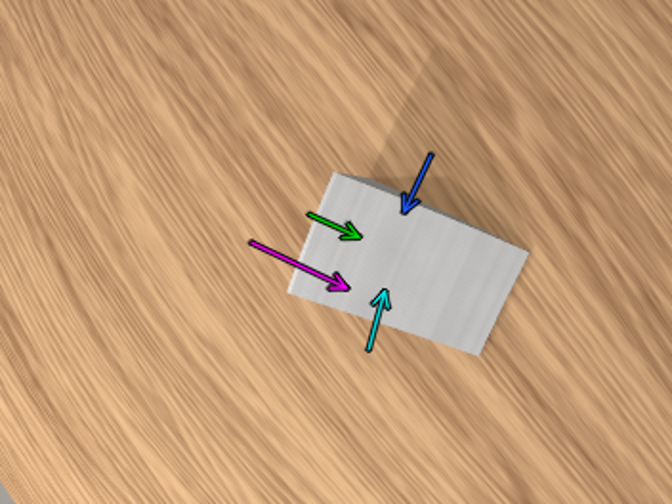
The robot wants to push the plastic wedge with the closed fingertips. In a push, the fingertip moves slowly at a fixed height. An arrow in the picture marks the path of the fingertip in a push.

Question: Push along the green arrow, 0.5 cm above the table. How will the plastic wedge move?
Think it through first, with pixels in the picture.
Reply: The push goes from (309, 214) to (358, 237).
In the picture, it goes mostly right.
The center of mass is at (391, 256). Projected to the push's height, it's at (398, 255).
The push's line passes through the center of mass.
Pushing right, through the center of mass, slides it with almost no turn.
Answer: It slides along with almost no turn.
